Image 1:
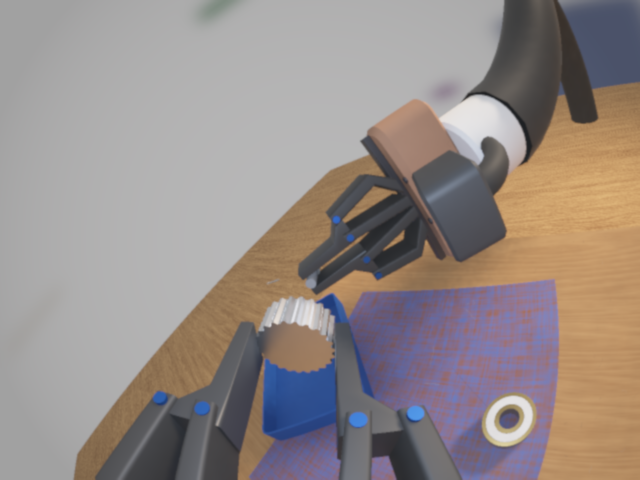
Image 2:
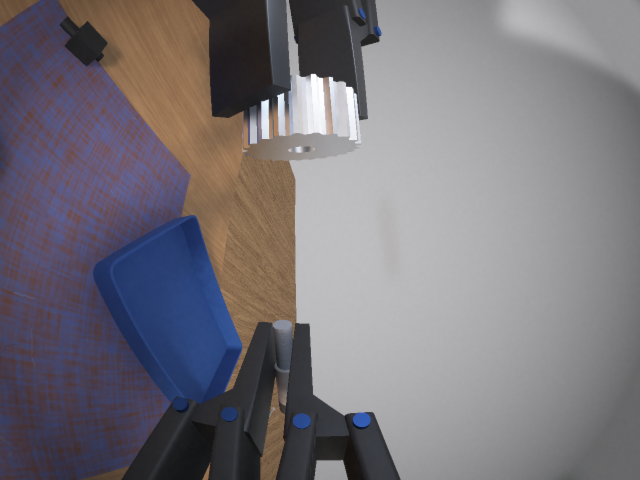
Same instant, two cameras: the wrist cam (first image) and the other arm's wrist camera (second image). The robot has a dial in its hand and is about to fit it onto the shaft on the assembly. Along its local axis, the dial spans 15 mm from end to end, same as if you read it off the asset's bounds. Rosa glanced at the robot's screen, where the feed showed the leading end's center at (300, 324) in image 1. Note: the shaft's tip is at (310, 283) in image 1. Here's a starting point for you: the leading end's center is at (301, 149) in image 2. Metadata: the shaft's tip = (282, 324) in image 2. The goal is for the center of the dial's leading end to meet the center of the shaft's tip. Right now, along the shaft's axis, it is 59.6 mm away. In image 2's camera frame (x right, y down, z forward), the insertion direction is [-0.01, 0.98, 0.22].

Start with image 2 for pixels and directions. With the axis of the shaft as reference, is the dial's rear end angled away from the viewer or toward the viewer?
away
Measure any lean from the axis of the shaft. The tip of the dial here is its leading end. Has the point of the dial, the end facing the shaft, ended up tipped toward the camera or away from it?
Toward the camera
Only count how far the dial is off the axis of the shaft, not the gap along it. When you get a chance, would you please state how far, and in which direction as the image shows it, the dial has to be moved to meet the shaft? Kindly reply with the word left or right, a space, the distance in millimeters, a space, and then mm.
left 7.3 mm
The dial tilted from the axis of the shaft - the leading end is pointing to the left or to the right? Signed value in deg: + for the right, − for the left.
+3.0
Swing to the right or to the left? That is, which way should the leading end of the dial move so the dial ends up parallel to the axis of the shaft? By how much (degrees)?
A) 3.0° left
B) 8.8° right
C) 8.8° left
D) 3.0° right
A
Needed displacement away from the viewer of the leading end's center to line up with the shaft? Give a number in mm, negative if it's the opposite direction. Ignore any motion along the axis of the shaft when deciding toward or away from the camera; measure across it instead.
+10.3
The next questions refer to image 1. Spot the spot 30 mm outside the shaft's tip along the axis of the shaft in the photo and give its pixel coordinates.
(305, 309)
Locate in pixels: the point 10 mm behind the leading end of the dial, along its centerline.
(296, 341)
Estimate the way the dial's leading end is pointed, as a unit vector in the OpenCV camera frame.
[0.10, -0.42, 0.90]
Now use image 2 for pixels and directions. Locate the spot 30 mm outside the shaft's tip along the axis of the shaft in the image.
(278, 245)
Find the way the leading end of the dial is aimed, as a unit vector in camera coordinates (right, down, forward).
[0.06, 0.99, 0.13]
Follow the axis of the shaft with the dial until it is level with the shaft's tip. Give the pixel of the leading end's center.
(304, 339)
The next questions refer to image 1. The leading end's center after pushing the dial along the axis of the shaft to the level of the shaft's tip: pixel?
(313, 267)
